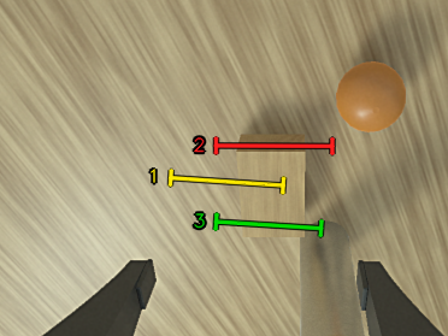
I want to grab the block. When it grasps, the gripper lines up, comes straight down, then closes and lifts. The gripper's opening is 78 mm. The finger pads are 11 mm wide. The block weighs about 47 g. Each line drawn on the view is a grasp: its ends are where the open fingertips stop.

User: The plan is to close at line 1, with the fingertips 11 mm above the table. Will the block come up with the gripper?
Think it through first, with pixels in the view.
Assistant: Open fingertips: (170, 177) and (283, 185)
Way in: a finger hits the block at (284, 203).
Answer: No.
